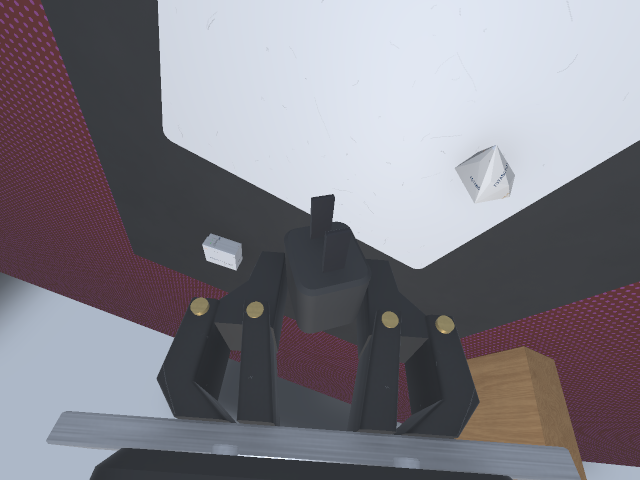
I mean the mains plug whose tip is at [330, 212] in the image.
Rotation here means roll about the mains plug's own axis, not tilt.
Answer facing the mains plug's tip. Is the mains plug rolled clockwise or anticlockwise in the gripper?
Anticlockwise

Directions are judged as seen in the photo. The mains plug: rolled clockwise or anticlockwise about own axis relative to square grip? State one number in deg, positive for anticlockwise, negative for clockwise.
20

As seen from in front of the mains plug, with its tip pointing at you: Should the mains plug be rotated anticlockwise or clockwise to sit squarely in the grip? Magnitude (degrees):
Clockwise, 20 degrees

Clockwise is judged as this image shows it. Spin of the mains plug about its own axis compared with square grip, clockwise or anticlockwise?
Anticlockwise
